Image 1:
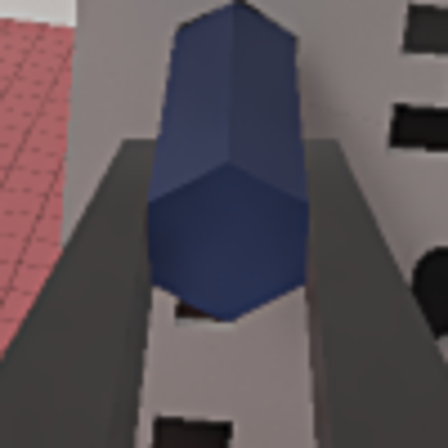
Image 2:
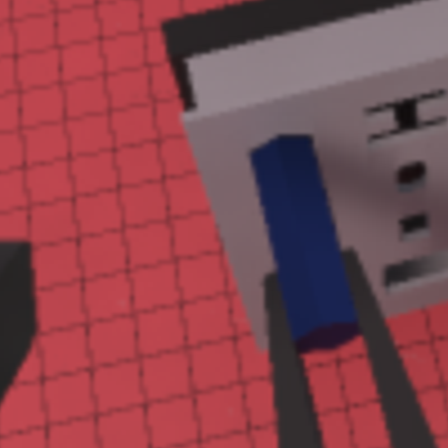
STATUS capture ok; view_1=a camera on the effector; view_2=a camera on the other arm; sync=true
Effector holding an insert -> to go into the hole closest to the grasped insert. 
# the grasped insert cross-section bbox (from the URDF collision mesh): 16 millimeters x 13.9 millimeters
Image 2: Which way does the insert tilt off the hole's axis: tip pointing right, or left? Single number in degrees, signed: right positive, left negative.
0
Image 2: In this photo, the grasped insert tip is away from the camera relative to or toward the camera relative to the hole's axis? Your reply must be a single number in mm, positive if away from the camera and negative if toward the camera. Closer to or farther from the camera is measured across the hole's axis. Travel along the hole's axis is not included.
0.1
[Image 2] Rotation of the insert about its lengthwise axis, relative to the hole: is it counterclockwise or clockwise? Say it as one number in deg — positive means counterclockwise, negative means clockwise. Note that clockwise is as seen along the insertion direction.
6
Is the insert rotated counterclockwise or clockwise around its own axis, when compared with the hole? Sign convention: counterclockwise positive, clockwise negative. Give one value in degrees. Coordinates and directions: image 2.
6
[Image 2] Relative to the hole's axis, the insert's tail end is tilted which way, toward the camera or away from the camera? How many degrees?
0°
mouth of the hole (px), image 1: (234, 64)
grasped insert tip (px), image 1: (233, 65)
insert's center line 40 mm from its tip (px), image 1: (228, 221)
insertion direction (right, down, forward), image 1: [0.00, -0.25, 0.97]
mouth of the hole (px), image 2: (282, 152)
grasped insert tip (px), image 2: (282, 152)
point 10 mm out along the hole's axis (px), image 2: (292, 191)
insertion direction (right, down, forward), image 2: [-0.27, -0.80, 0.53]
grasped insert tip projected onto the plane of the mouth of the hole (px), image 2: (282, 152)
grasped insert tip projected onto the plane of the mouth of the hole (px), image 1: (234, 65)
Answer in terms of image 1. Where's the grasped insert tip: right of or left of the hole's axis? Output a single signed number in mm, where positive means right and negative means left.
0.0
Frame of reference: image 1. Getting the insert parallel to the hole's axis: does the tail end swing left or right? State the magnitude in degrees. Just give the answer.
0°
